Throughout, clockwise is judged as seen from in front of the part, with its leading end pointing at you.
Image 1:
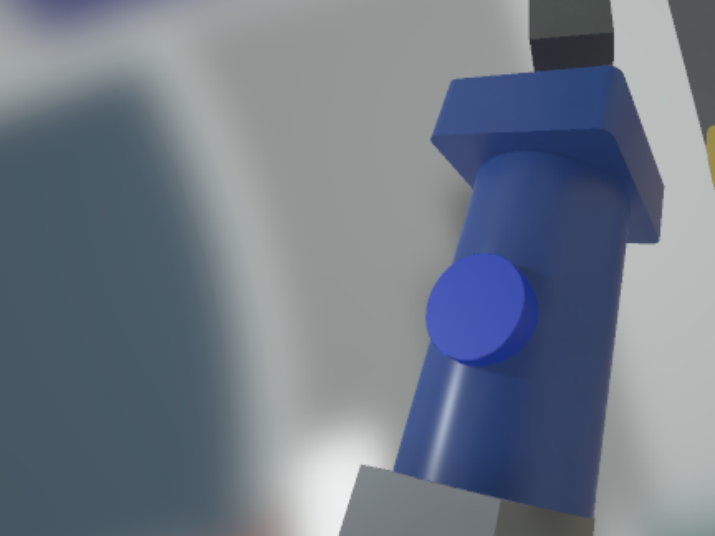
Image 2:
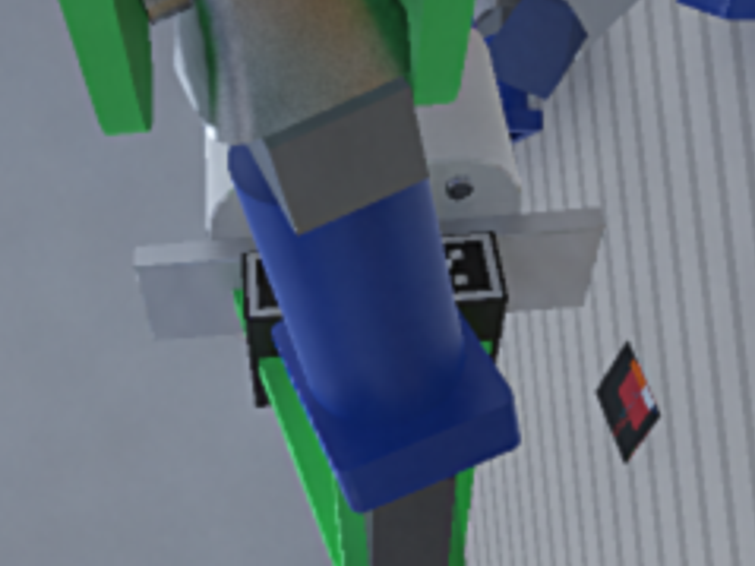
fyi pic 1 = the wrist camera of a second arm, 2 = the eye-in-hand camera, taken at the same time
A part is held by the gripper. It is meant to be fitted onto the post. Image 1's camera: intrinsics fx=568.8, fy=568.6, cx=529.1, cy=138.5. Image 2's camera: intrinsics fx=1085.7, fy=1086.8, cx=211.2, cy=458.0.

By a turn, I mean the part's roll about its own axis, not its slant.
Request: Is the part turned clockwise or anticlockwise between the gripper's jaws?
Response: clockwise
